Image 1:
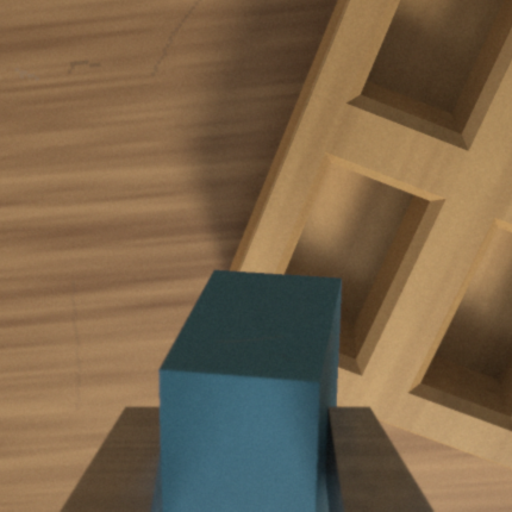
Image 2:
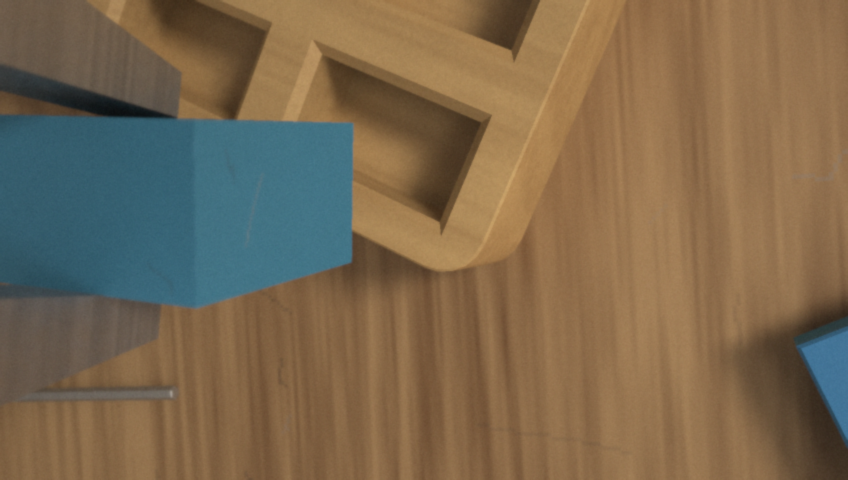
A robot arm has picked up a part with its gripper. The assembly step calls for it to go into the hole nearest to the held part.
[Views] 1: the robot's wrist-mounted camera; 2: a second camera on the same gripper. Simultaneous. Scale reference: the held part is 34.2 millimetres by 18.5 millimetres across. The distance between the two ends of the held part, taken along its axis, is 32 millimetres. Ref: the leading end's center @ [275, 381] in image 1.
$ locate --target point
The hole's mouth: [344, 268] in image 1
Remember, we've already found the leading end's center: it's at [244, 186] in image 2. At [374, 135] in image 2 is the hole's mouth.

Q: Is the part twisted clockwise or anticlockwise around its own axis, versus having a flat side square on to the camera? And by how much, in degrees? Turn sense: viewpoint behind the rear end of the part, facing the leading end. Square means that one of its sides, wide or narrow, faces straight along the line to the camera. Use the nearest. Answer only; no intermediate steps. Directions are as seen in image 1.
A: anticlockwise, 14 degrees

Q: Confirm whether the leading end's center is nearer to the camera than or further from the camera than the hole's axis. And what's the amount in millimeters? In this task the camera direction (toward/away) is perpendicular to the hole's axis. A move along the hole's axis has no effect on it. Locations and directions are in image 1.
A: further, 0.5 mm

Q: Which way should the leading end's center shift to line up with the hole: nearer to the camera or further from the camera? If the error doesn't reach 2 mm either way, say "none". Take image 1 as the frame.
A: none

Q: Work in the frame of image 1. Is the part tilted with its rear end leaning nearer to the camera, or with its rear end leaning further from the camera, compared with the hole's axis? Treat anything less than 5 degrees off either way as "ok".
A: ok

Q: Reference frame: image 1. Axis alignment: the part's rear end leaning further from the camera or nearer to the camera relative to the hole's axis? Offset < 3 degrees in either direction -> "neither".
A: neither

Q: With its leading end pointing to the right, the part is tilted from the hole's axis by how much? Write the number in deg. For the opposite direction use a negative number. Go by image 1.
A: 5

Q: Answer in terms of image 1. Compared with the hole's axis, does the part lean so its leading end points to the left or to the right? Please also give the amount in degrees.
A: right, 5 degrees

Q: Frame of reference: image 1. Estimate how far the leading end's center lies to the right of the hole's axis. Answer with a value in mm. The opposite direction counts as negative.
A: -11.0

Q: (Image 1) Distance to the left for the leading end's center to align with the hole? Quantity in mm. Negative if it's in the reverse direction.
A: -11.0

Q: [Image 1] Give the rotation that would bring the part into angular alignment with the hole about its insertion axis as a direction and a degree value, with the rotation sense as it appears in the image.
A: clockwise 20 deg

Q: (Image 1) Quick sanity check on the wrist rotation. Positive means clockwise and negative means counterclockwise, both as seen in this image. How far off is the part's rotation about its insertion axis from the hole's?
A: -20°

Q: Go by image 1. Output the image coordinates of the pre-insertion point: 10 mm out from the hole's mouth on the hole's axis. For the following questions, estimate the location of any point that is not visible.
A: [345, 289]

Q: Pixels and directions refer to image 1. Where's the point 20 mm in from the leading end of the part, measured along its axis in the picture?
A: [254, 451]

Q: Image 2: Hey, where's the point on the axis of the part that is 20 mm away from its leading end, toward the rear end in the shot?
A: [145, 196]

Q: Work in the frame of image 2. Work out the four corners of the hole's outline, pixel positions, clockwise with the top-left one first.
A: [316, 52], [477, 121], [435, 222], [281, 148]

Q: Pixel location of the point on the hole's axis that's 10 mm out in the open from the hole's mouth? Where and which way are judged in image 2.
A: [351, 130]

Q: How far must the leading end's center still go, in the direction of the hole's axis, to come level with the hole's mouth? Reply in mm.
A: 43.4 mm

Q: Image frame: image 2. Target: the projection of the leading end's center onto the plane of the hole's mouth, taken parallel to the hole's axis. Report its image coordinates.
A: [374, 193]

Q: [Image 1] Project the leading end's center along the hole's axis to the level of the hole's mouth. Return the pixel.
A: [286, 269]
